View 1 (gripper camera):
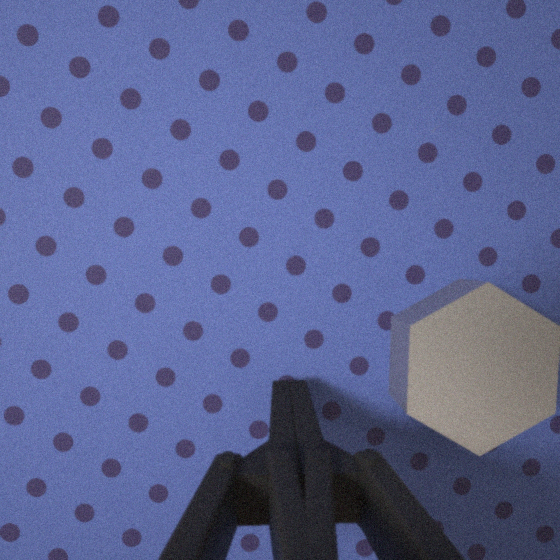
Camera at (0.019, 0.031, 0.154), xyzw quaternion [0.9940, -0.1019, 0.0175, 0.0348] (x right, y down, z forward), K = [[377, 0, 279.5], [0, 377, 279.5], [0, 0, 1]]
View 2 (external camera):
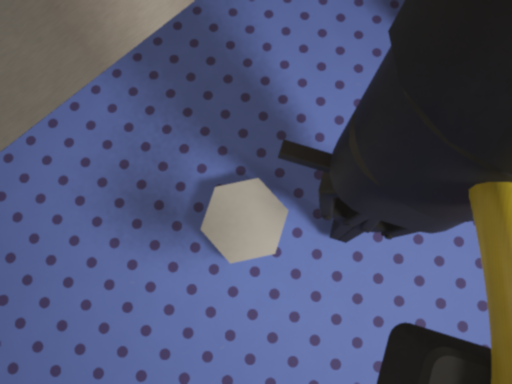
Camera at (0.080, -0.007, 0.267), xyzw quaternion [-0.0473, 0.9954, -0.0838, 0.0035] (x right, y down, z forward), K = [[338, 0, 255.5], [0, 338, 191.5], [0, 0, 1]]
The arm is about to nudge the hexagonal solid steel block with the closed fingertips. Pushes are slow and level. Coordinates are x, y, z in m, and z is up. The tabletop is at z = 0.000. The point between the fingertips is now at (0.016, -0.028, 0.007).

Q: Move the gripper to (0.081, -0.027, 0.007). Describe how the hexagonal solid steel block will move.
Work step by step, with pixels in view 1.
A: The push goes from (288, 399) to (443, 363).
In view 1, it goes mostly right.
The center of mass is at (468, 362). Projected to the push's height, it's at (464, 360).
The push's line passes through the center of mass.
Pushing right, through the center of mass, slides it with almost no turn.
Answer: It slides along with almost no turn.
